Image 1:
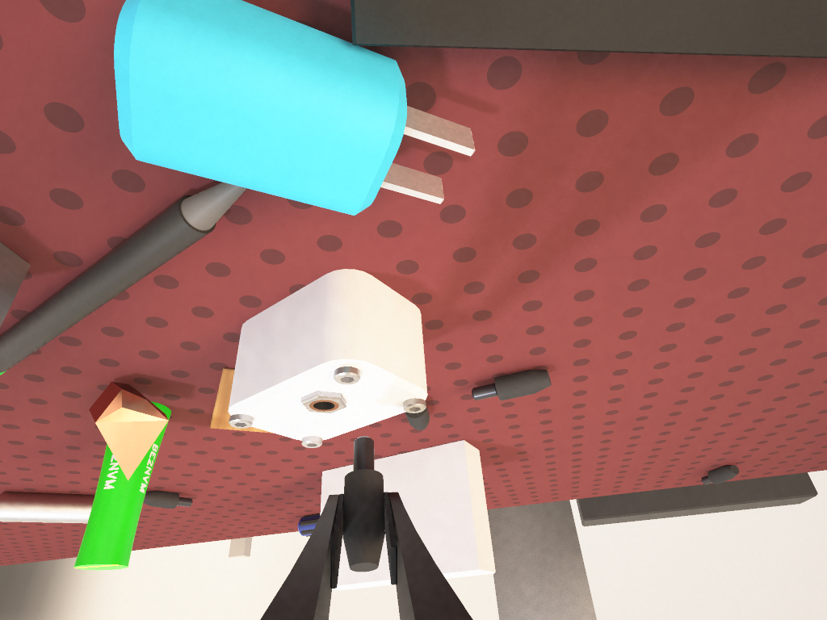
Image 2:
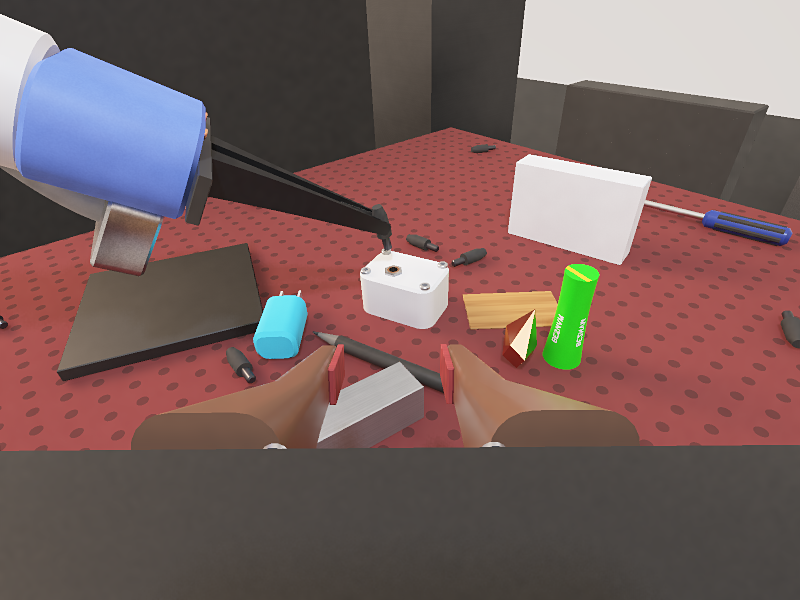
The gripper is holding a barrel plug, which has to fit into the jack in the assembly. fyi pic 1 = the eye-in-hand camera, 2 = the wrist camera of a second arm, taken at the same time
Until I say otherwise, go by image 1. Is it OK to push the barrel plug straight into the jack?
Not yet. Swing the barrel plug's back end 10.9° further from the camera, pivoting on its tip. Move the barrel plug 11 mm to the left. Then slide it straight in.
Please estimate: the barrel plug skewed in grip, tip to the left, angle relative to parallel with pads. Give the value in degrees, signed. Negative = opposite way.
0.0
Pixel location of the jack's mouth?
(324, 405)
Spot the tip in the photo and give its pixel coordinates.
(363, 439)
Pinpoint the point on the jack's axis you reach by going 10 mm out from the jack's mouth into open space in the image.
(322, 440)
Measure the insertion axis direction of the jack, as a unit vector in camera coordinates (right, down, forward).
[-0.06, -0.83, 0.55]
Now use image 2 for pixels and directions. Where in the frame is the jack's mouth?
(393, 269)
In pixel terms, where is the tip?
(388, 248)
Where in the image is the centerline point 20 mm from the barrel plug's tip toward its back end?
(381, 223)
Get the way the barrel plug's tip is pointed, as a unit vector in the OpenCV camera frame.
[0.21, 0.75, 0.63]
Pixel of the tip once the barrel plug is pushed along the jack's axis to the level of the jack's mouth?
(389, 261)
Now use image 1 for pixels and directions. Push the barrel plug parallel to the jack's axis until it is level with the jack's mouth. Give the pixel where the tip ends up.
(363, 406)
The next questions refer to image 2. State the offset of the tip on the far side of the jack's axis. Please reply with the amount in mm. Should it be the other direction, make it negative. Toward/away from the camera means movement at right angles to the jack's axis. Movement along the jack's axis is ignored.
11
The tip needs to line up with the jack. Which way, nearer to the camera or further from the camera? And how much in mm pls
11 mm nearer
